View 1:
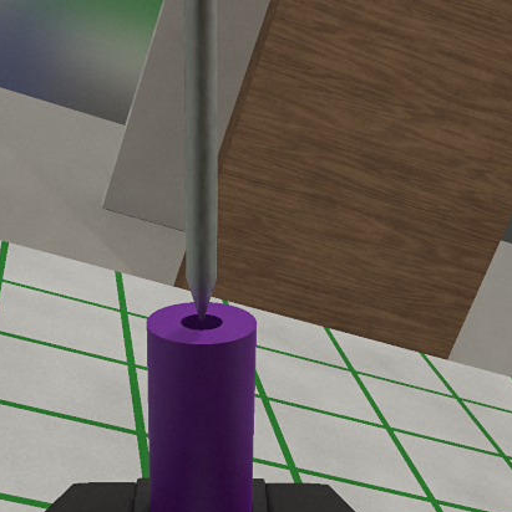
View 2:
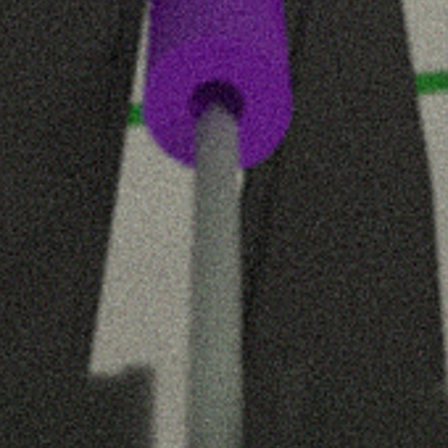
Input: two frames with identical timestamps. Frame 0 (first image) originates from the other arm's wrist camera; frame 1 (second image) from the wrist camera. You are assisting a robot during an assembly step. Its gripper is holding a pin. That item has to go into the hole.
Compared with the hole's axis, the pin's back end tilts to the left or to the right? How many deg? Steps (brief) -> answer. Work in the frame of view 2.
Leading end at (216, 107)
20 mm back along its center line: (214, 333)
If it were straight, that would be at (219, 333)
The difference has a component of 5.2 px to the left
At about 27.92 px/mm, that's 5.2 / 27.92 = 0.2 mm
Its back end leans asin(0.2 / 20) = 1° that way, so its leading end points to the right
So: Left, 1°
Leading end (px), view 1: (201, 319)
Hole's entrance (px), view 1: (201, 321)
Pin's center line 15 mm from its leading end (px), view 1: (200, 68)
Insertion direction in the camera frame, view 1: [-0.01, 0.93, 0.38]
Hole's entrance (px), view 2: (216, 105)
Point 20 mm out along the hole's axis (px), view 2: (219, 330)
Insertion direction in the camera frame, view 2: [-0.03, -0.37, 0.93]
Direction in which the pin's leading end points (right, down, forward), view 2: [-0.03, -0.37, 0.93]
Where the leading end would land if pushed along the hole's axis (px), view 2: (216, 105)
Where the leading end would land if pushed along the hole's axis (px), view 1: (201, 322)

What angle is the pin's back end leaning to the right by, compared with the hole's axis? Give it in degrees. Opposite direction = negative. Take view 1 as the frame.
-1

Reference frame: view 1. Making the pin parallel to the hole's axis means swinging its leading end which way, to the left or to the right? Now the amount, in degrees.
Left, 1°
